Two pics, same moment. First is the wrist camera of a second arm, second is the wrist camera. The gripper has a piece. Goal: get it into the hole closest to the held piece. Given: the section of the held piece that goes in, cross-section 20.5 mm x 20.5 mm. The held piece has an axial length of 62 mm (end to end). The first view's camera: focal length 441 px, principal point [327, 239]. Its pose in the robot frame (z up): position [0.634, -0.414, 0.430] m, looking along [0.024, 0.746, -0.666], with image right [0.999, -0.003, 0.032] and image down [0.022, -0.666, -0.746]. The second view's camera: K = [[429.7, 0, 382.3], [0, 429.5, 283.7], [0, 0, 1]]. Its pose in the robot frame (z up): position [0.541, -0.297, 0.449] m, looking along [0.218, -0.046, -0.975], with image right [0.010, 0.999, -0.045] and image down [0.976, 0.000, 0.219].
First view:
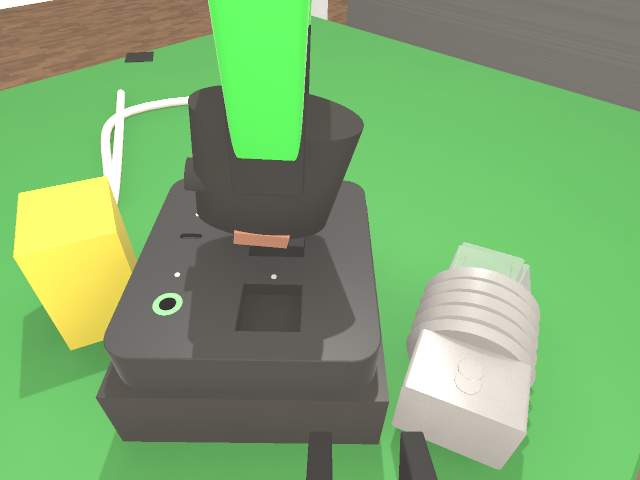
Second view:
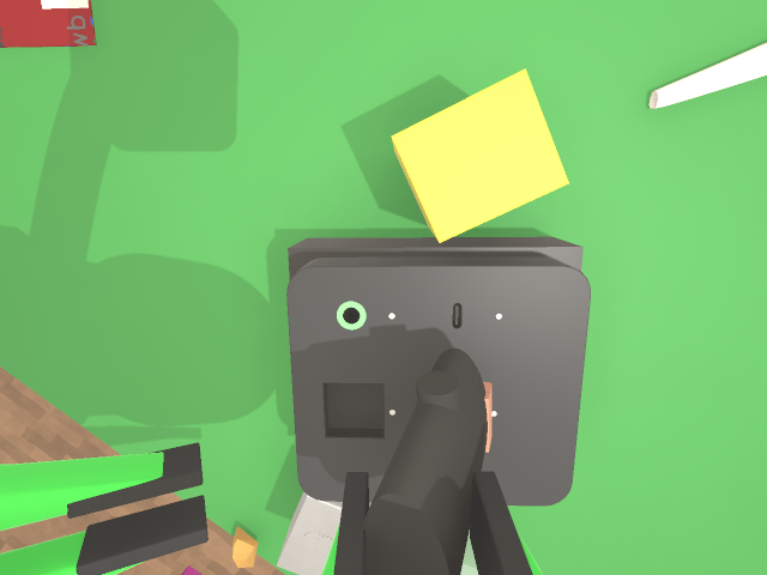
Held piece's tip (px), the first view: [261, 224]
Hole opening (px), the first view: [278, 238]
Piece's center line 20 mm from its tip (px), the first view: [266, 196]
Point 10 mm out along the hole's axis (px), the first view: [277, 219]
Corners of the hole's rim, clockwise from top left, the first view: [255, 221], [305, 222], [303, 256], [249, 255]
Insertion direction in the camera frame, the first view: [-0.03, 0.75, 0.67]
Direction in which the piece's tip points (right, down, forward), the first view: [-0.21, 0.49, 0.85]
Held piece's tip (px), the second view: [461, 403]
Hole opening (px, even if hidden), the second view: [454, 412]
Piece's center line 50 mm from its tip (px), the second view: [421, 533]
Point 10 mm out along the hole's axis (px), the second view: [458, 428]
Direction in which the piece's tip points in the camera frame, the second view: [0.35, -0.38, 0.86]
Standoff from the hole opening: 5.6 mm
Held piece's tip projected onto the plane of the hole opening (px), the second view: [459, 395]
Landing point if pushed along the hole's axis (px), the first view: [262, 235]
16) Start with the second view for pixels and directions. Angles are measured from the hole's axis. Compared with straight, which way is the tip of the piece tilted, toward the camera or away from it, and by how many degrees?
Toward the camera, 6°
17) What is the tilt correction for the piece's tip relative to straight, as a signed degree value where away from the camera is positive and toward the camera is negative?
+6°
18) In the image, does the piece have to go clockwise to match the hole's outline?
Yes.
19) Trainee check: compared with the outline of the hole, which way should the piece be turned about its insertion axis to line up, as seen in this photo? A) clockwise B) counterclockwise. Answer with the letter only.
A
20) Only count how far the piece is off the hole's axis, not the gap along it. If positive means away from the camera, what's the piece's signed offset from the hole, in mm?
-6.1 mm
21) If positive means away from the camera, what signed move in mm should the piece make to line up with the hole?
+6.1 mm
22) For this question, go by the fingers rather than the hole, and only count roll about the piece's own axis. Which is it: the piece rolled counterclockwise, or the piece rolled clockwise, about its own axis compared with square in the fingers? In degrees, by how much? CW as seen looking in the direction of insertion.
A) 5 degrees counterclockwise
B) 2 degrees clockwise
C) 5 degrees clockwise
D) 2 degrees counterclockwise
A
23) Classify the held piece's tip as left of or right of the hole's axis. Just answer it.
Right
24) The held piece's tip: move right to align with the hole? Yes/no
No
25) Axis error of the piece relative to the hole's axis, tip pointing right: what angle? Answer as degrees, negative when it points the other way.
+20
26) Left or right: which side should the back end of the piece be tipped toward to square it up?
Right
